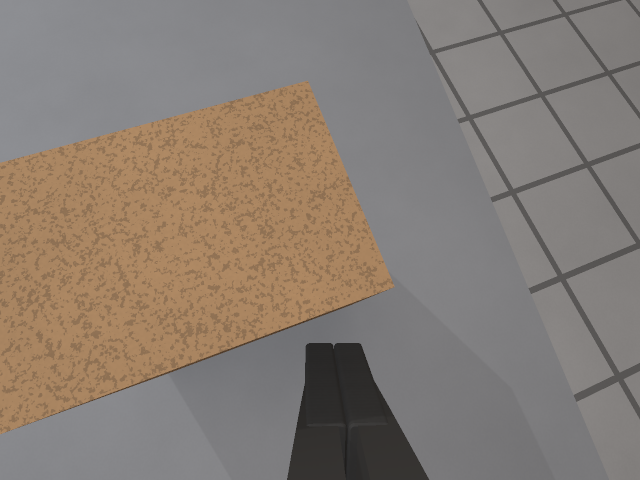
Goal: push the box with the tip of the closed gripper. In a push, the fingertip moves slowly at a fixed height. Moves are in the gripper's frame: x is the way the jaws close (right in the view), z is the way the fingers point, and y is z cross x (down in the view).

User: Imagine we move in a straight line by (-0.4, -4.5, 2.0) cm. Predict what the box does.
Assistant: It slides, and turns counterclockwise by about 40° (seen from above).

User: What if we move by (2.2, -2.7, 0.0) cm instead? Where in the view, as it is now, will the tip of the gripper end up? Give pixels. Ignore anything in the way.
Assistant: (394, 297)

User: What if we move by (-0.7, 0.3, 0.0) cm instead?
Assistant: (314, 373)

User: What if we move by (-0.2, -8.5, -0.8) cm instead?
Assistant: (335, 121)

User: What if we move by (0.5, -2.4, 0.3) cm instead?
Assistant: (348, 301)

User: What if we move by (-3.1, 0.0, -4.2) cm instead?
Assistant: (214, 468)
